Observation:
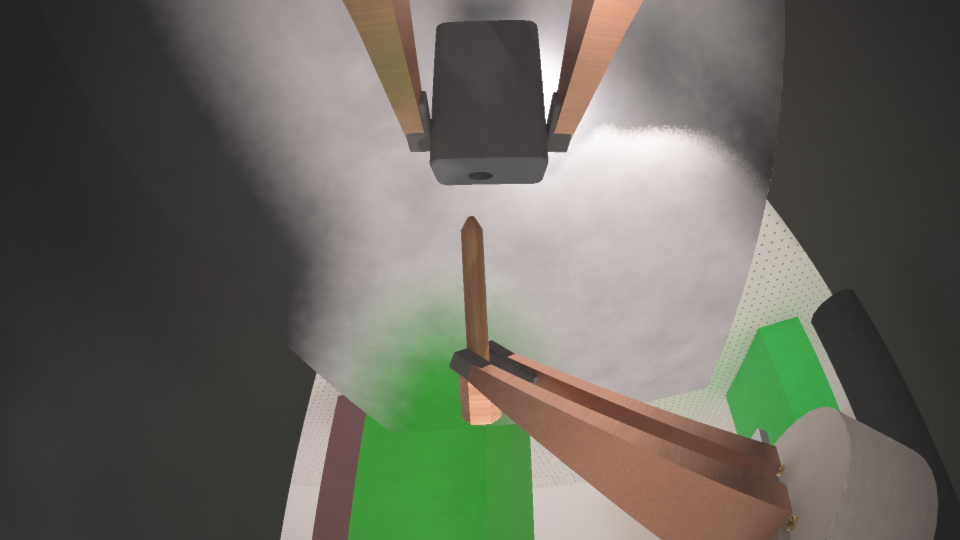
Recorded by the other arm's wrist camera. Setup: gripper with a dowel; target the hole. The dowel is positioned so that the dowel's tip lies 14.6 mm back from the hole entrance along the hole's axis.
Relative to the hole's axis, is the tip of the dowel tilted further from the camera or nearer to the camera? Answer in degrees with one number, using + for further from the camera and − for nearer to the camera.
-5
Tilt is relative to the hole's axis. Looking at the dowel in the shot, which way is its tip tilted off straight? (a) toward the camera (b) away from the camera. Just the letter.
a
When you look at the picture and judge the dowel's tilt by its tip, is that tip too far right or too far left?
The tip is too far left.
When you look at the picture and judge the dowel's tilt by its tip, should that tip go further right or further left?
The tip should go further right.
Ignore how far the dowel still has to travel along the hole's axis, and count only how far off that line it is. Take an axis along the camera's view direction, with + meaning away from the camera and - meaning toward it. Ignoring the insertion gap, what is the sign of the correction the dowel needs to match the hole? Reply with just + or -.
-
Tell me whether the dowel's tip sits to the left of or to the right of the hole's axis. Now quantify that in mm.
4 mm left
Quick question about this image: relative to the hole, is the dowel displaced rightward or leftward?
It's displaced leftward.
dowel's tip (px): (471, 216)
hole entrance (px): (480, 176)
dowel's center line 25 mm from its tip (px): (474, 282)
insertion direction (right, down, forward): [-0.01, -0.99, 0.11]
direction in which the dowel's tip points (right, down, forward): [-0.05, -1.00, 0.02]
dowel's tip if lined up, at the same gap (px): (480, 213)
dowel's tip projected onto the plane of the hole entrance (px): (471, 180)
